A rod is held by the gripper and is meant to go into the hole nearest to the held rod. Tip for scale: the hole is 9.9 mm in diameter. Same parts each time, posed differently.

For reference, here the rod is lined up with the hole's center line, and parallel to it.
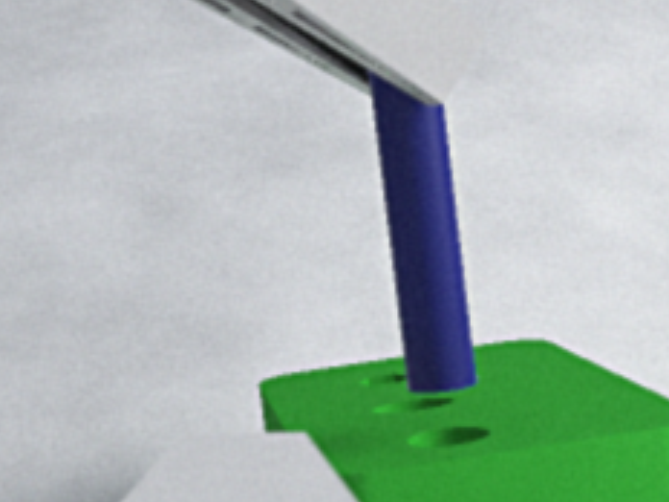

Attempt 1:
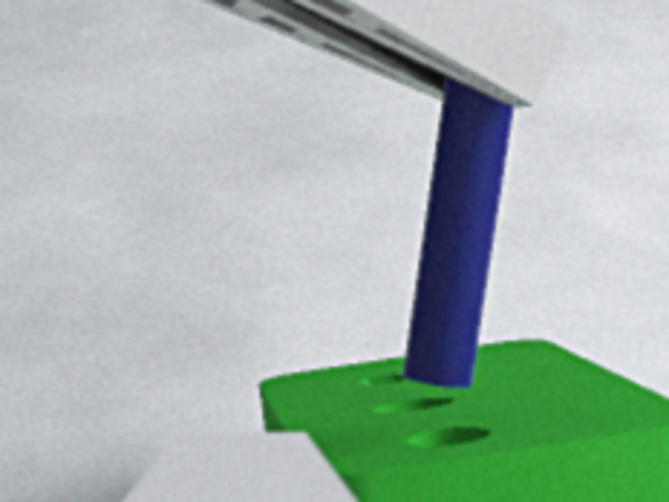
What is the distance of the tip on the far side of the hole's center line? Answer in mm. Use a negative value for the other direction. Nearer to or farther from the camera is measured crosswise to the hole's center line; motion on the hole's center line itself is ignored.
-1

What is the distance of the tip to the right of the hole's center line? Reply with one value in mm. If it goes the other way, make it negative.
-1

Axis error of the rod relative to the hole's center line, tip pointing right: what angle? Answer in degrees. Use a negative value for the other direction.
-15

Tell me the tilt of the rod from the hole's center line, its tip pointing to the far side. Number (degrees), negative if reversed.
0
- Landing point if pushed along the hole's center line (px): (444, 439)

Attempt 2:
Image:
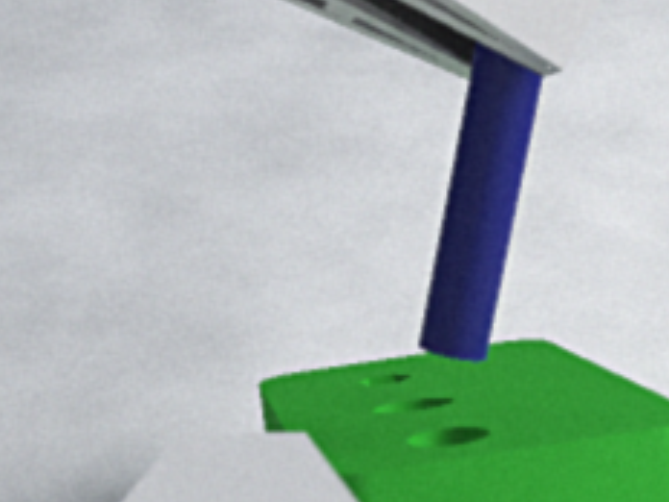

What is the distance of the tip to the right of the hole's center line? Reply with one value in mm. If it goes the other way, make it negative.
+2

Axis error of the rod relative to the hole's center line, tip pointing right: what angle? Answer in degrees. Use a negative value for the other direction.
-18

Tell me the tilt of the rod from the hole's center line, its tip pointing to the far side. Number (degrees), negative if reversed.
+3
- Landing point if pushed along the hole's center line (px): (462, 435)

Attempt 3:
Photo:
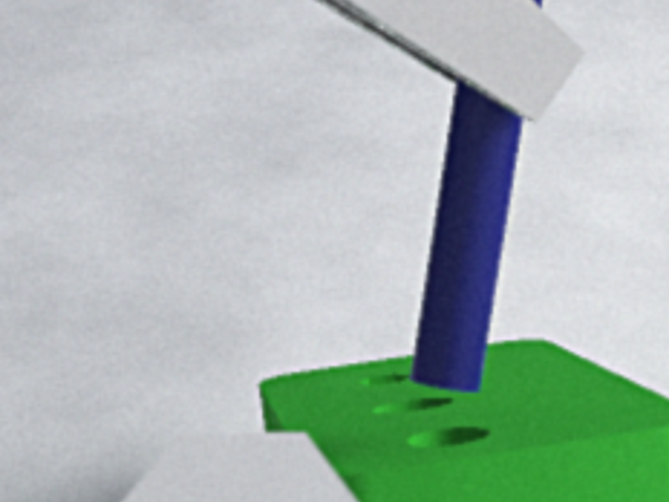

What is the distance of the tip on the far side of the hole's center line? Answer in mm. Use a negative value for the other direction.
-4

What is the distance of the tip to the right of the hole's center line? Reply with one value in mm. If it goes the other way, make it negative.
0

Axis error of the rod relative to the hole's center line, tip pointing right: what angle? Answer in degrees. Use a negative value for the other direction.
-16

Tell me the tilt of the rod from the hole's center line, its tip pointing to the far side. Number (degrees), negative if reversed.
-2
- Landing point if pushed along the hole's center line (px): (451, 443)

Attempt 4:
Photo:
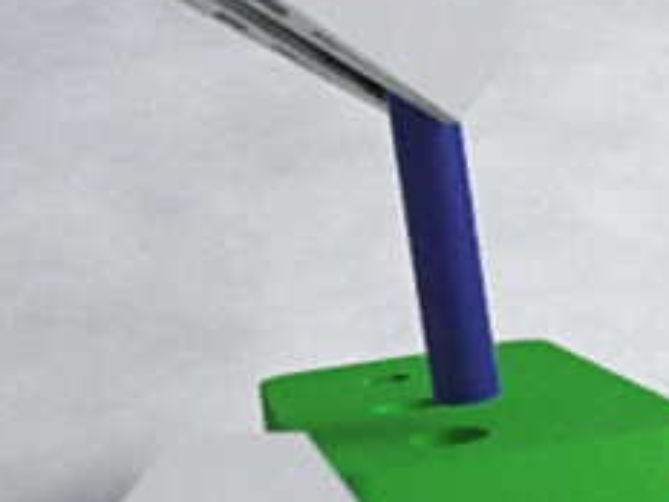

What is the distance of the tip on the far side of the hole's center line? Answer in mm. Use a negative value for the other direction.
+5

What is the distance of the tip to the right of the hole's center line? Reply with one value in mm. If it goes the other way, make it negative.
+3

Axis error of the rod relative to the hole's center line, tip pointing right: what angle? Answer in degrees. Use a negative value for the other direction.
+2

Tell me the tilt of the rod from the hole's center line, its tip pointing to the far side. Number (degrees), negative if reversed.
+4
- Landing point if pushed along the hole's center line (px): (470, 426)
